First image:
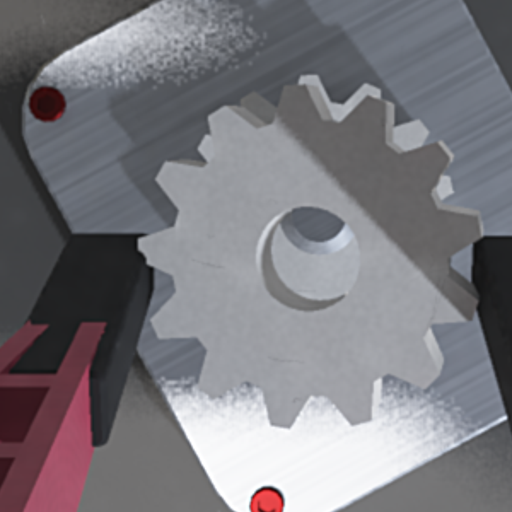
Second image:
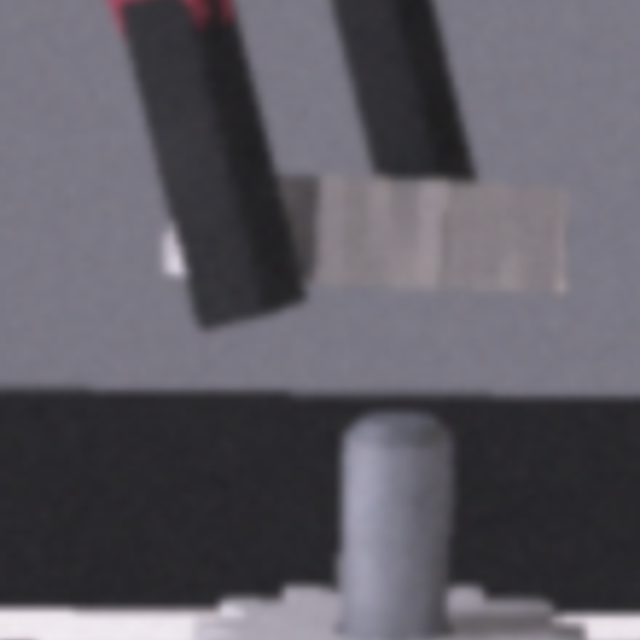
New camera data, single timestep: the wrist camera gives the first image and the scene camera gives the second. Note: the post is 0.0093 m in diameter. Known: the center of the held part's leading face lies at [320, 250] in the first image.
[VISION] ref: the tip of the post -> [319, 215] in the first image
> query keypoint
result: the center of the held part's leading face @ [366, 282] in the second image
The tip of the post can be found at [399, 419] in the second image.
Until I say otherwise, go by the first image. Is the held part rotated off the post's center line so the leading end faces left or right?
right
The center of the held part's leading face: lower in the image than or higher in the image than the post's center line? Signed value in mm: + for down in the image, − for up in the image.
3.4
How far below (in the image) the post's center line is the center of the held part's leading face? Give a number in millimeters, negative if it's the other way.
3.4
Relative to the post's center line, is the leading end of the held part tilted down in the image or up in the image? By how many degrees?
up, 2 degrees
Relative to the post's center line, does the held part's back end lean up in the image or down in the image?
down
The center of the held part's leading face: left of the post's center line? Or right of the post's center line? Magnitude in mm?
0.0 mm
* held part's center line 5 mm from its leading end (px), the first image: [313, 255]
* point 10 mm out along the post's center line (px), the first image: [319, 217]
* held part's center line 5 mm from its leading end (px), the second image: [369, 224]
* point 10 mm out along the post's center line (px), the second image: [402, 305]
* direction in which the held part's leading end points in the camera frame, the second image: [-0.05, 1.00, -0.03]
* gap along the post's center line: 11.7 mm
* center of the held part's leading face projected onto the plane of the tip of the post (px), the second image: [362, 416]
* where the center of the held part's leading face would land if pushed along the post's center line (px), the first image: [319, 245]
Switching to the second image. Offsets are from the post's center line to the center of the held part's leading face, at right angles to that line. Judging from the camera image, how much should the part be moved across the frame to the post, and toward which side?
3.2 mm toward the right
